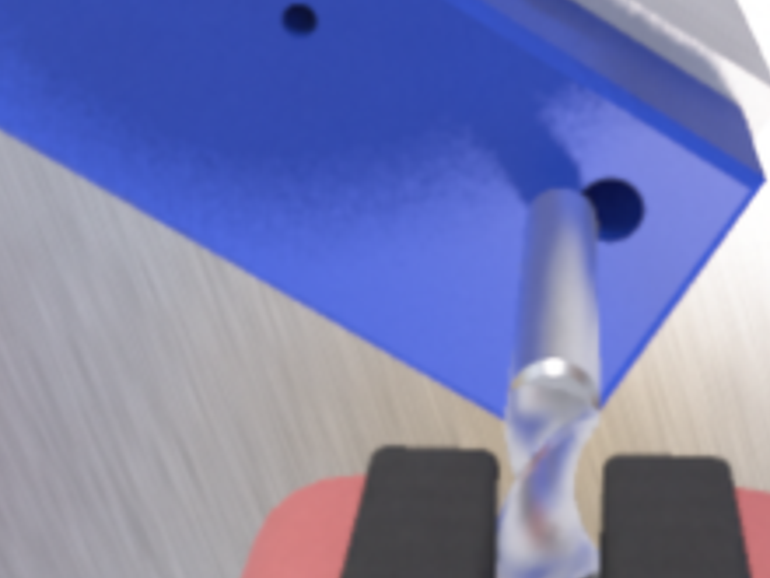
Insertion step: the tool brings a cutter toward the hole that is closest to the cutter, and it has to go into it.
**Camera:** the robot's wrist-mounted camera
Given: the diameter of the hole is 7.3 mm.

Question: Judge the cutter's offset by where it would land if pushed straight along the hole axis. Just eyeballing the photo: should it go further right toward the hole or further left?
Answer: It should go further right.

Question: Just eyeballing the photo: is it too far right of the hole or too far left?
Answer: It's too far left.

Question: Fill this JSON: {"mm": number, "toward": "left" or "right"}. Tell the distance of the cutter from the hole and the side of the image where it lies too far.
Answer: {"mm": 5, "toward": "left"}

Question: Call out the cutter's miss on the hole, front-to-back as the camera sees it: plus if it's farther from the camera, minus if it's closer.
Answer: -1 mm

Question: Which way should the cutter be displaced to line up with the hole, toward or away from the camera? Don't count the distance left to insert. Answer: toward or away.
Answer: away
